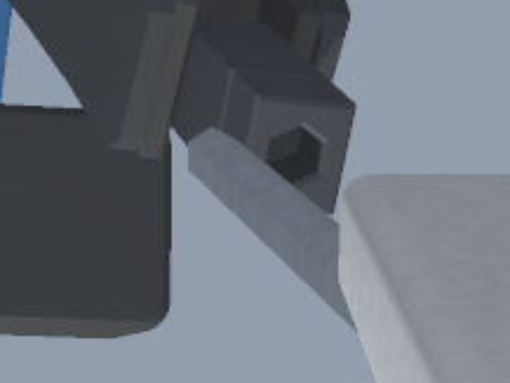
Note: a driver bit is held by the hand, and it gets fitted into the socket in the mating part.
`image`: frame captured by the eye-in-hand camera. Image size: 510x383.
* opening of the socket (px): [296, 156]
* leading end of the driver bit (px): [211, 153]
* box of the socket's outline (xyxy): [269, 128, 324, 184]
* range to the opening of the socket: 15.4 cm
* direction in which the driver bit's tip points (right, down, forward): [-0.17, -0.08, 0.98]
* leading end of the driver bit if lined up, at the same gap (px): [310, 171]
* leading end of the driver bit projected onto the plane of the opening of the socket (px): [199, 139]

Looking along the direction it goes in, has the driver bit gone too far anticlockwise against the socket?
Yes

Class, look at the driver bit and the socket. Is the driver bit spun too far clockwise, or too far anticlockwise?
anticlockwise

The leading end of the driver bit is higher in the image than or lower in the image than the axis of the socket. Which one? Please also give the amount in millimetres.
higher, 2.0 mm

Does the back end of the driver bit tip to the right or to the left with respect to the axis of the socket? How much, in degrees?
left, 1.8°

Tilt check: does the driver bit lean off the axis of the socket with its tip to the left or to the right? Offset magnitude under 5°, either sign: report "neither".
neither

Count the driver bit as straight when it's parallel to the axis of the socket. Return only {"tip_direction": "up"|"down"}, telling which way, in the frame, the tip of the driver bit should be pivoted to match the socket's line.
{"tip_direction": "up"}

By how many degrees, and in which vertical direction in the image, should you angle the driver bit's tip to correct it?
7.4° up
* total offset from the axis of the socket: 8.3 mm
